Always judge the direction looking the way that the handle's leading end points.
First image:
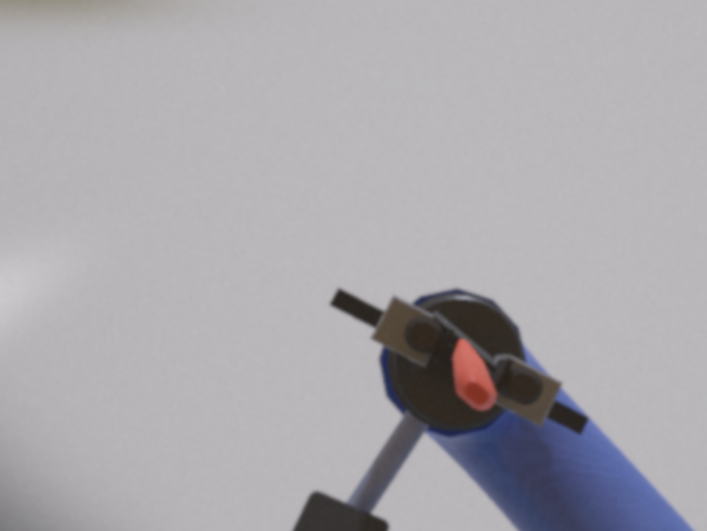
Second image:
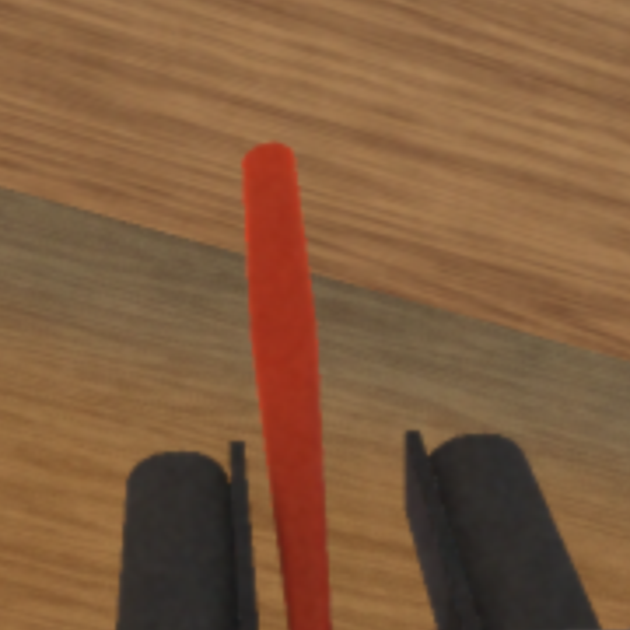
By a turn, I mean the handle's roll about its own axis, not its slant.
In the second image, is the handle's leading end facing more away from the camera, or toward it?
Away

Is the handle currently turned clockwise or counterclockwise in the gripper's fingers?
Counterclockwise
